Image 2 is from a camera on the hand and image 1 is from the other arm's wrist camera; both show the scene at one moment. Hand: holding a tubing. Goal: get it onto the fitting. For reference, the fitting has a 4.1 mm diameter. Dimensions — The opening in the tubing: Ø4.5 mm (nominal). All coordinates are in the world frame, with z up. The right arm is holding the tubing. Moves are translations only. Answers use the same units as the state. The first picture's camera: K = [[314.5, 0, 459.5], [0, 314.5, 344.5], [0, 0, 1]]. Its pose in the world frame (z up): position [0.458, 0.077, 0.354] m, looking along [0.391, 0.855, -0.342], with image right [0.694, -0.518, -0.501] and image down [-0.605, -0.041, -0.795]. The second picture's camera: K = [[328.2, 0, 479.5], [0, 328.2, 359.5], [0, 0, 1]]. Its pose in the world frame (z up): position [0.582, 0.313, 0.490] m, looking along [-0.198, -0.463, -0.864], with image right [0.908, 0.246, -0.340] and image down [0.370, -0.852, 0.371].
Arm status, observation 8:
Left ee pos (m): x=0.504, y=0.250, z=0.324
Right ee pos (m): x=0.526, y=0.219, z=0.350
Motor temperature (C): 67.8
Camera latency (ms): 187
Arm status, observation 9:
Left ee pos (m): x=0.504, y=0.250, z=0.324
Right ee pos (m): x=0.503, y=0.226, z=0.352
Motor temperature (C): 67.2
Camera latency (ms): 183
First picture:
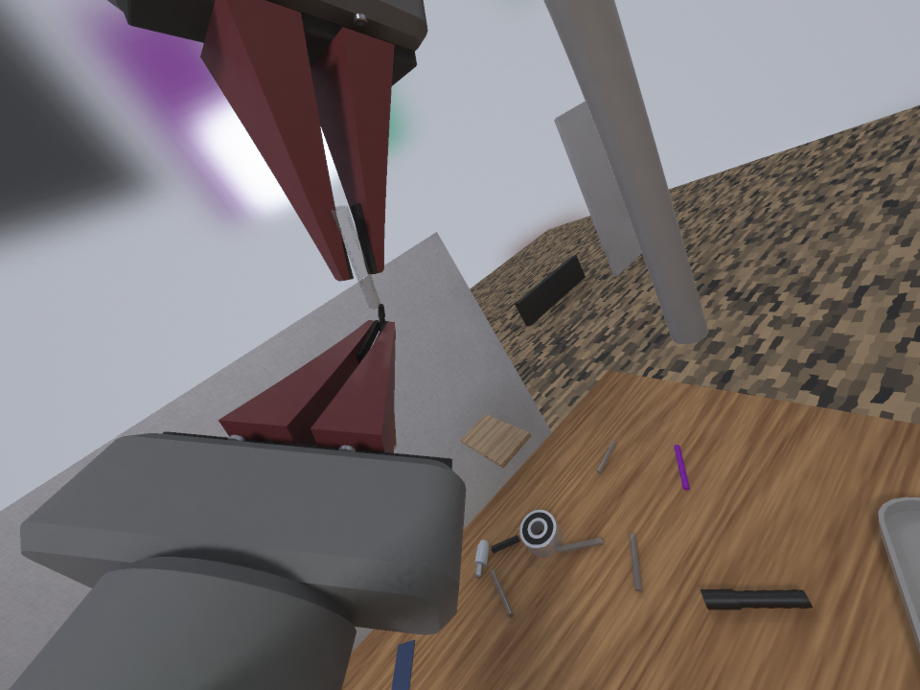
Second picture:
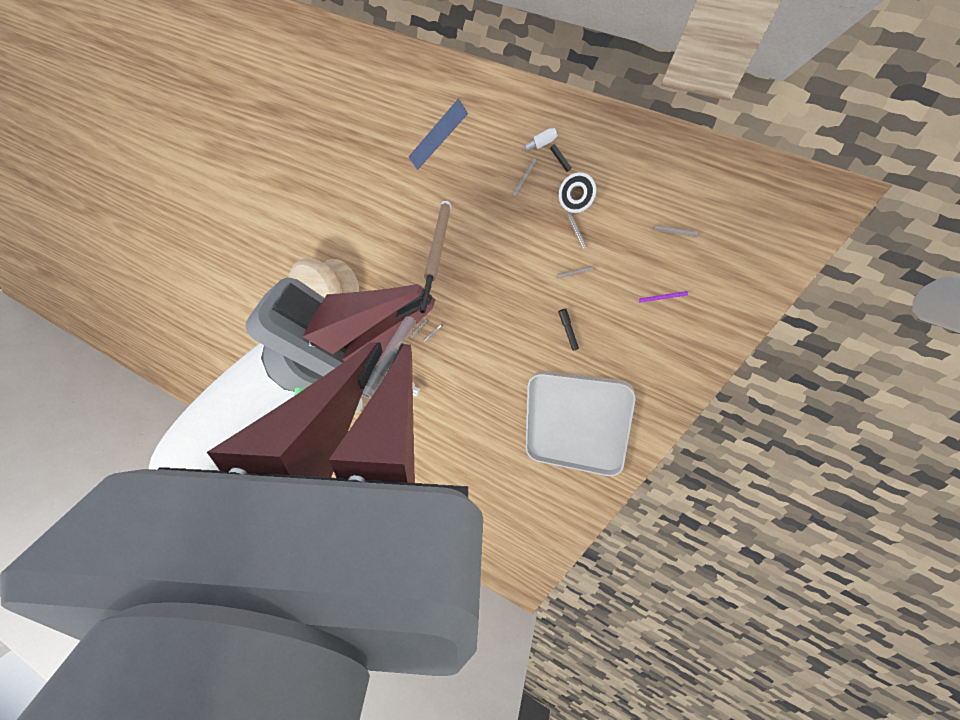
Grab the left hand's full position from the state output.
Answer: x=0.504, y=0.250, z=0.324
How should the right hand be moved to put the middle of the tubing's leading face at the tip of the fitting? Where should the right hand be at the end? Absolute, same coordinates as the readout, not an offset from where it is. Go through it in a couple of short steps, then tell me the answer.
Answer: Now at x=0.503, y=0.226, z=0.352
Move by x=0.005, y=0.006, z=-0.003
x: 0.503 + 0.005 = 0.508
y: 0.226 + 0.006 = 0.232
z: 0.352 - 0.003 = 0.349
Answer: x=0.508, y=0.232, z=0.349
